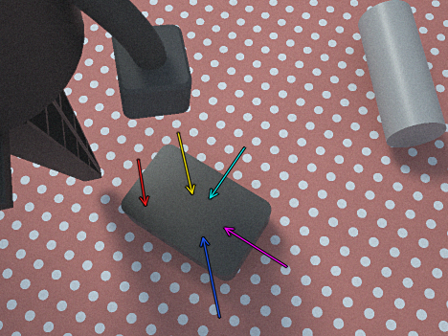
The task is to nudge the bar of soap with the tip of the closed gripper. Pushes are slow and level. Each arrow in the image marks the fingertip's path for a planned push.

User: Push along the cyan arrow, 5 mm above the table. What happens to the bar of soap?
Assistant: It slides along with almost no turn.

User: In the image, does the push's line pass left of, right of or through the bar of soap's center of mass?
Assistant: Through it

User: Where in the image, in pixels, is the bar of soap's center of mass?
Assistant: (197, 211)

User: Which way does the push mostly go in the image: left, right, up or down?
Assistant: down

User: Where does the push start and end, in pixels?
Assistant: From (244, 147) to (210, 197)
